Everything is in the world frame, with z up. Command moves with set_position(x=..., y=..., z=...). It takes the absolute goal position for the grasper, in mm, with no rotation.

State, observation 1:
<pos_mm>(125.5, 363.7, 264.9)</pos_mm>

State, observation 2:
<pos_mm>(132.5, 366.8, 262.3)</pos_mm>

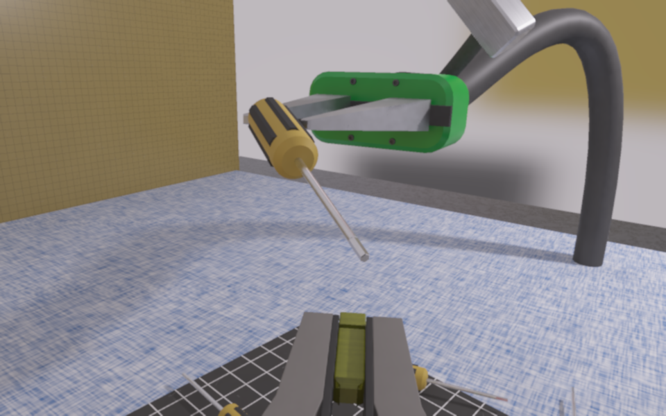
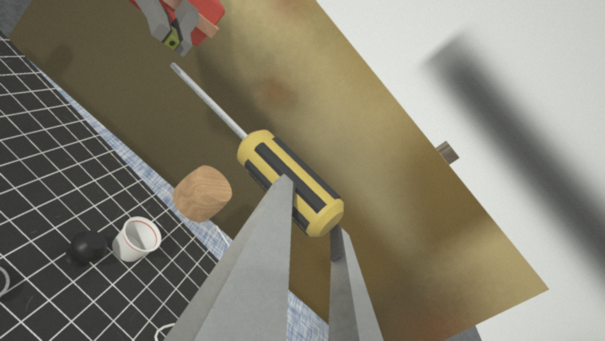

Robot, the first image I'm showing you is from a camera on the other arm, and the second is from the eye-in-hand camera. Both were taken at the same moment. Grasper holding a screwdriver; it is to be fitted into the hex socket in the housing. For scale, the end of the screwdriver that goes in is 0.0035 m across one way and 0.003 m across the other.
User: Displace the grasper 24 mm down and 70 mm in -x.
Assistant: set_position(x=62.5, y=366.8, z=238.3)
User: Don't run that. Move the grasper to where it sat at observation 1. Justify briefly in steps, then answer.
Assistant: Now at (132.5, 366.8, 262.3)
Move by (-7.0, -3.1, 2.6)
x: 132.5 - 7.0 = 125.5
y: 366.8 - 3.1 = 363.7
z: 262.3 + 2.6 = 264.9
Final answer: set_position(x=125.5, y=363.7, z=264.9)
